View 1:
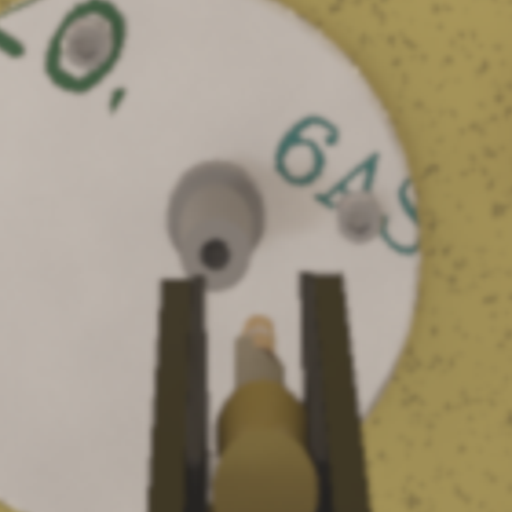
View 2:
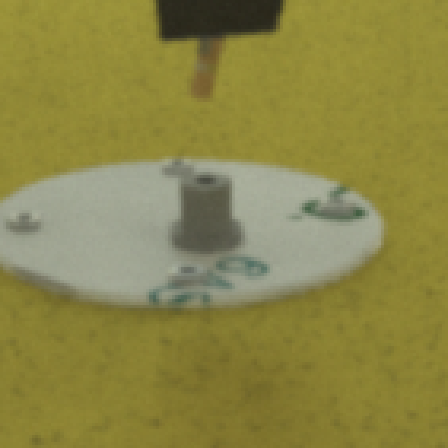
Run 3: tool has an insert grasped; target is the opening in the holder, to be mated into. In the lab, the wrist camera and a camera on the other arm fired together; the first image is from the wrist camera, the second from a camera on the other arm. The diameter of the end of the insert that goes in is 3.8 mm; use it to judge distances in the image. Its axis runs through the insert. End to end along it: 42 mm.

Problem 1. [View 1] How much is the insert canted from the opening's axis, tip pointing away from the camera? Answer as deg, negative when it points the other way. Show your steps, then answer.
If it were straight, the insert would be seen about 29° from end-on
It's seen about 16° from end-on
Its tail end leans 29 - 16 = 13° closer to the camera, so its tip points farther from the camera
=> 13
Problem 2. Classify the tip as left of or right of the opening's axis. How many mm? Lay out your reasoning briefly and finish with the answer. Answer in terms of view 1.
Tip at [258, 331], opening at [215, 255]
Gap along the axis ≈ 16.6 mm
Pushed straight in, it lands at [255, 255]
Its miss has a component of 39.9 px right
Scale that way ≈ 8.07 px/mm
Offset = 39.9 / 8.07 = 4.9 mm
=> right, 4.9 mm
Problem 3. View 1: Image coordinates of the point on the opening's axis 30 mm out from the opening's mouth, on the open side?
[214, 404]
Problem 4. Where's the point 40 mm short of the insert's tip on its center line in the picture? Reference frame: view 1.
[264, 481]
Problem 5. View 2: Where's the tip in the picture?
[199, 96]
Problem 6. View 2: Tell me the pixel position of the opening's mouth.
[205, 180]
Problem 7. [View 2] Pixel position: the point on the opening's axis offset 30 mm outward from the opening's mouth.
[203, 12]
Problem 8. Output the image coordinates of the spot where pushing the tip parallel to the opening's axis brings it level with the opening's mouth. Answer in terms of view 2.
[201, 189]
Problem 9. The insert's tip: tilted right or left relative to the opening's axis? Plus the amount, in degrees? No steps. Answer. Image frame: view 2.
left, 13°
